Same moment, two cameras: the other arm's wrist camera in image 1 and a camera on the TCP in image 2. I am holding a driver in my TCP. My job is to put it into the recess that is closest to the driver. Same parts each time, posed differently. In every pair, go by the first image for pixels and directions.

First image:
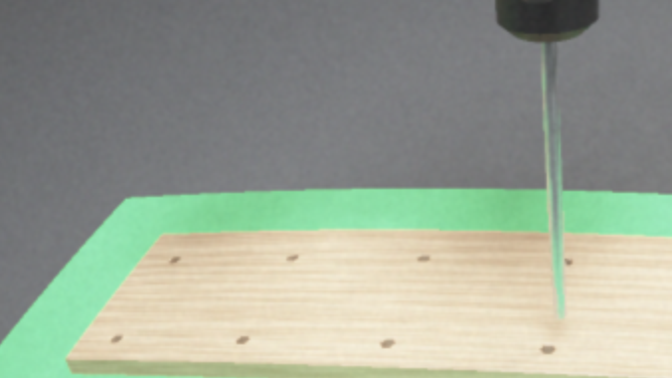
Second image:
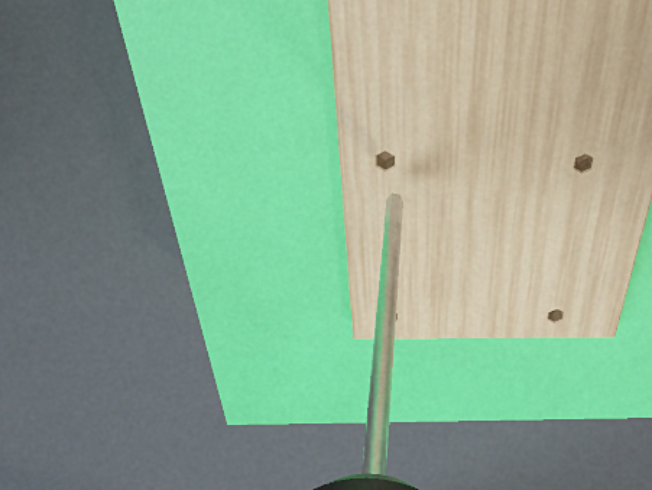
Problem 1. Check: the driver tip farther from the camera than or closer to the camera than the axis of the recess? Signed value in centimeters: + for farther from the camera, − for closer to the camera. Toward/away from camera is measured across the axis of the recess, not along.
0.1
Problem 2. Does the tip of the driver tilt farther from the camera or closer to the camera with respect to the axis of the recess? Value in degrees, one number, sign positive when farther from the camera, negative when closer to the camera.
3
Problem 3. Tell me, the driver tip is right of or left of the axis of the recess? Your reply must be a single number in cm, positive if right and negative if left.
0.4
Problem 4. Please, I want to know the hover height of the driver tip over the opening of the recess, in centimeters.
0.9 cm

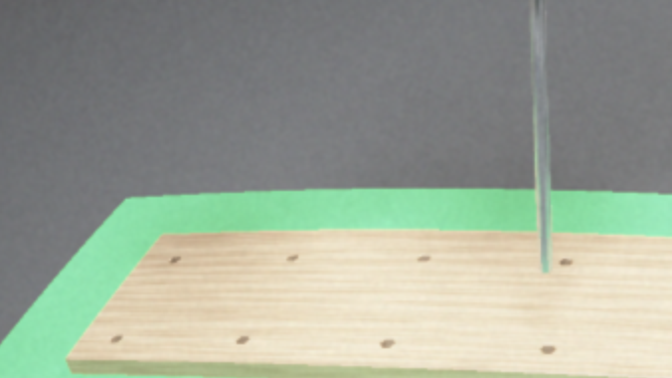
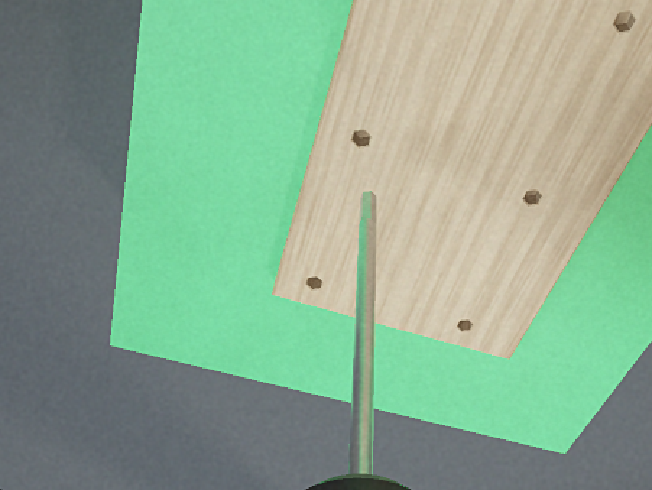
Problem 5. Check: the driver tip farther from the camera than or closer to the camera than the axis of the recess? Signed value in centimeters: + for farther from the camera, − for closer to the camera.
0.3
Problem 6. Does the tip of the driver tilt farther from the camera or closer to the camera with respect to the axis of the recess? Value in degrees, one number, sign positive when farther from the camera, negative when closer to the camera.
-2
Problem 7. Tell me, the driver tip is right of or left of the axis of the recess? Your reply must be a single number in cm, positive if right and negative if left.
0.0
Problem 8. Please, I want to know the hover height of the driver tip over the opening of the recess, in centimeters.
2.2 cm

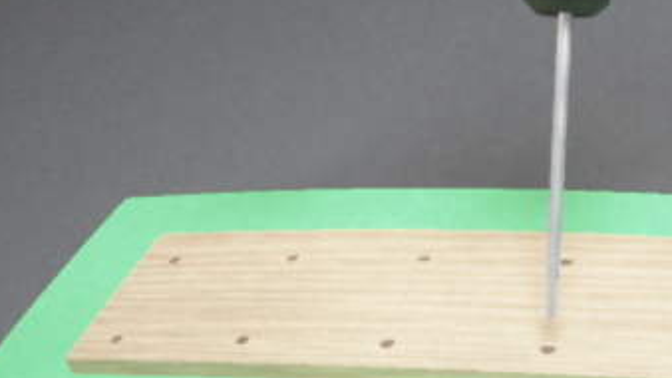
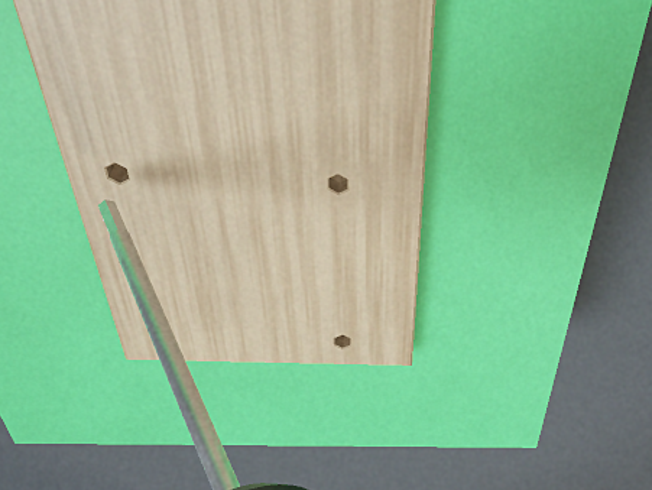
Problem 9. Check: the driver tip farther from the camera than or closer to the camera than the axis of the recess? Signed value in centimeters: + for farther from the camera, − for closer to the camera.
0.0
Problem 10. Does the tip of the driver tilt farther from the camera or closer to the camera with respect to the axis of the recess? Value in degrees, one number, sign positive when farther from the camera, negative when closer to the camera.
-25
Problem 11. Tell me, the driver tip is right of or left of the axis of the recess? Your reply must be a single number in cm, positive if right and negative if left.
0.1
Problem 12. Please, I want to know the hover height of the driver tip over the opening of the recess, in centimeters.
0.9 cm

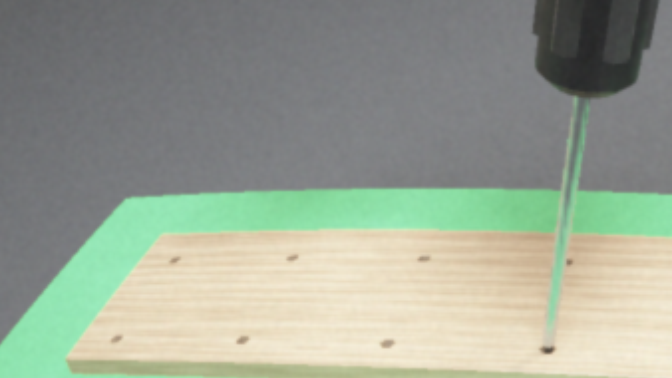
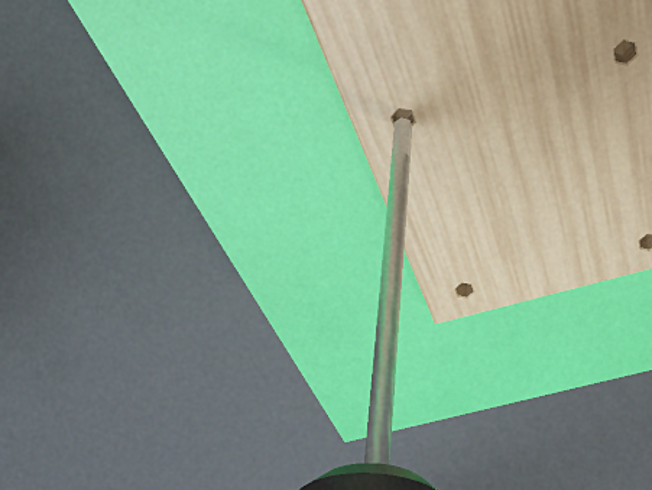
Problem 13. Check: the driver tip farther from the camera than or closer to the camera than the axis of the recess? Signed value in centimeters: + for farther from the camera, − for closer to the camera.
0.0
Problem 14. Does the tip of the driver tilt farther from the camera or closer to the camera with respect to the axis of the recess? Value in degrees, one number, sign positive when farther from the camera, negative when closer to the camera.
8
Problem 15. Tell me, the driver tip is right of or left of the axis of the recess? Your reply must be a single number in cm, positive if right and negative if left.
0.0
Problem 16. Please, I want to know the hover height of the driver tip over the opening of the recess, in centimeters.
0.2 cm

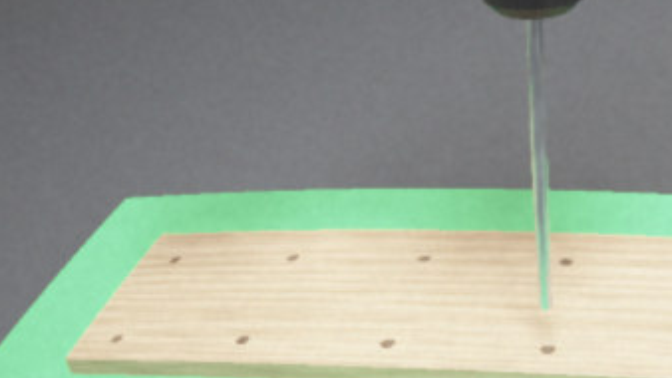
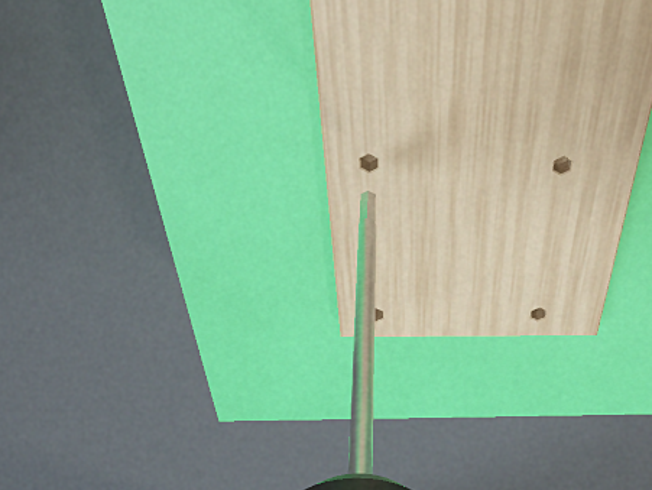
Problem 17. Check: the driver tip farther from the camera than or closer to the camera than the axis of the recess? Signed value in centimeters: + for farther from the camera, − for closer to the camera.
0.0
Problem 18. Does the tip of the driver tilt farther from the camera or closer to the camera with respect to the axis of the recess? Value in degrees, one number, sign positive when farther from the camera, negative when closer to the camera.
0
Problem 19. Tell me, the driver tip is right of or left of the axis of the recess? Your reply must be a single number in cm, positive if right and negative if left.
0.0
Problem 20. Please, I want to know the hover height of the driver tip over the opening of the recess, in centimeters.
1.3 cm
